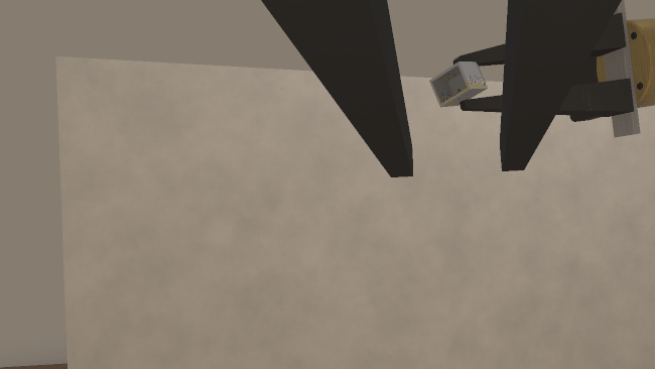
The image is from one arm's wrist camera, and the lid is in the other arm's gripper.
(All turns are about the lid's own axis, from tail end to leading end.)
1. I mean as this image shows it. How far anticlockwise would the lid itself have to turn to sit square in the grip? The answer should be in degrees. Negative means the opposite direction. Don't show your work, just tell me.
-15
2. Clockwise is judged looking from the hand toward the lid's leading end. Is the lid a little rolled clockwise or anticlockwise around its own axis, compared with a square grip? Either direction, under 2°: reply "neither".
clockwise
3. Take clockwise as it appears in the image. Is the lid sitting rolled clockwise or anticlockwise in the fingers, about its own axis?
anticlockwise
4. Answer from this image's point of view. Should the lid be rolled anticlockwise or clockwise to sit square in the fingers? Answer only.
clockwise
